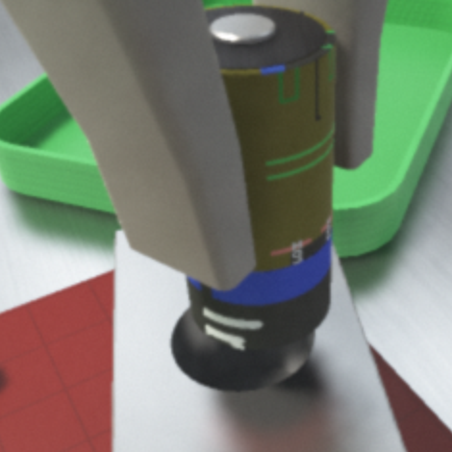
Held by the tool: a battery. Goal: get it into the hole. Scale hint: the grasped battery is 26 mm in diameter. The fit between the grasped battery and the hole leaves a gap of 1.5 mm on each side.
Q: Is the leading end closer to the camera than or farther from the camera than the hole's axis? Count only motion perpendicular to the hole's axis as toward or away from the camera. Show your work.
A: Leading end at (261, 301), hole at (243, 334)
Gap along the axis ≈ 11.8 mm
Pushed straight in, it lands at (265, 343)
Its miss has a component of 11.9 px closer to the camera
Scale that way ≈ 3.69 px/mm
Offset = 11.9 / 3.69 = 3.2 mm
=> closer
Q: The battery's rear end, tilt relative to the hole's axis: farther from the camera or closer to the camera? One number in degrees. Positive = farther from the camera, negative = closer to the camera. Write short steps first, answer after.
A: If it were straight, the battery would be seen about 46° from end-on
It's seen about 48° from end-on
Its rear end leans 48 - 46 = 2° farther from the camera, so its leading end points closer to the camera
=> 2
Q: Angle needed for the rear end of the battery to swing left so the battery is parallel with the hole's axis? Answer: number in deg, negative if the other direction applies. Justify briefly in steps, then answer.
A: Leading end at (261, 301)
50 mm back along its center line: (243, 34)
If it were straight, that would be at (233, 40)
The difference has a component of 10.4 px right
At about 7.23 px/mm, that's 10.4 / 7.23 = 1.4 mm
Its rear end leans asin(1.4 / 50) = 2° that way, so its leading end points left
=> 2
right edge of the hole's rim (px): (314, 325)
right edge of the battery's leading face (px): (329, 294)
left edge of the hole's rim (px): (170, 343)
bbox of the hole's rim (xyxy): [170, 285, 315, 391]
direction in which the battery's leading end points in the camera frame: [-0.01, 0.77, 0.64]
